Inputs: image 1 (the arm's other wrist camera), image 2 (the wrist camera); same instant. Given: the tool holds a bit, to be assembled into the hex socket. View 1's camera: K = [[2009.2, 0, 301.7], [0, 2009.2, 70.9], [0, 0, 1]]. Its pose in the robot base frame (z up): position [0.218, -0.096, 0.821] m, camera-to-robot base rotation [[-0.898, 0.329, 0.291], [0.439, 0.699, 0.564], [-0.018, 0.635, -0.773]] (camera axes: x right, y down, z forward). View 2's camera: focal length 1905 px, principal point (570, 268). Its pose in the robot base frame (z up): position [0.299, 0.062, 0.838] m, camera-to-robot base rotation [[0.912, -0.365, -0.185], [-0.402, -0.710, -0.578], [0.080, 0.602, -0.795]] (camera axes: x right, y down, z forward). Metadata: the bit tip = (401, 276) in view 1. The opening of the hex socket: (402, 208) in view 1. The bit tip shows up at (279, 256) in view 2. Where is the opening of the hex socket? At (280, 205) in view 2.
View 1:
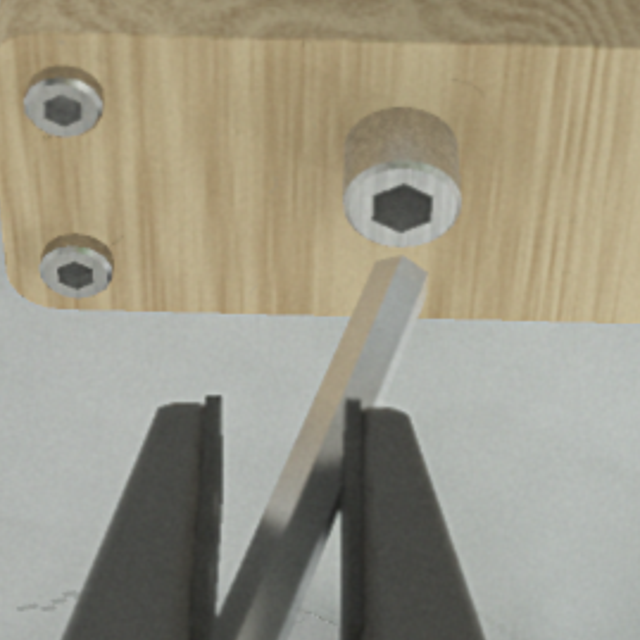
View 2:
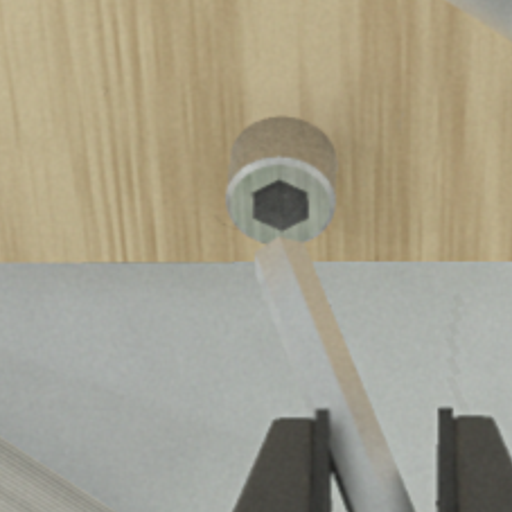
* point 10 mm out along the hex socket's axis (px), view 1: (405, 314)
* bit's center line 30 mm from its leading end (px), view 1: (257, 617)
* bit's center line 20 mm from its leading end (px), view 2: (356, 451)
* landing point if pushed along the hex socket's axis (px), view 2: (282, 204)
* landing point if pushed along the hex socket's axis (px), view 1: (400, 209)
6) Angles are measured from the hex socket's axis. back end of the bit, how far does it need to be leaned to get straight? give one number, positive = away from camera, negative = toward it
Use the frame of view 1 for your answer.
+5.9°
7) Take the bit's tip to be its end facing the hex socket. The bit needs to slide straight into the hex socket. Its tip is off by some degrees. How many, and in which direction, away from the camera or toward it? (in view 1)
5.9 degrees, away from the camera.
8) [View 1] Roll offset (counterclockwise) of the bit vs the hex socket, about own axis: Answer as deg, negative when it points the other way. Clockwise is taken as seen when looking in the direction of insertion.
0.0
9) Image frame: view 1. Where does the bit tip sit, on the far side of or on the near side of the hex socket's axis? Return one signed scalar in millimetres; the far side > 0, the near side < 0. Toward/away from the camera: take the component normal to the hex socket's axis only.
0
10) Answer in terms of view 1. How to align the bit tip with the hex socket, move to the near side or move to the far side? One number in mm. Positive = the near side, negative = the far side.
0
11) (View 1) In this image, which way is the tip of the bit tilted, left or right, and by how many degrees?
Right, 16.3 degrees
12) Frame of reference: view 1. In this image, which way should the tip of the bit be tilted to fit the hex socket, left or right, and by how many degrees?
Left, 16.3 degrees
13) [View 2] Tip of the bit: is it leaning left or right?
Left.
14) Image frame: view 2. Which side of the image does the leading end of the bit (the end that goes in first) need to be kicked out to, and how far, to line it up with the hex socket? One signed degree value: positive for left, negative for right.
-17.0°
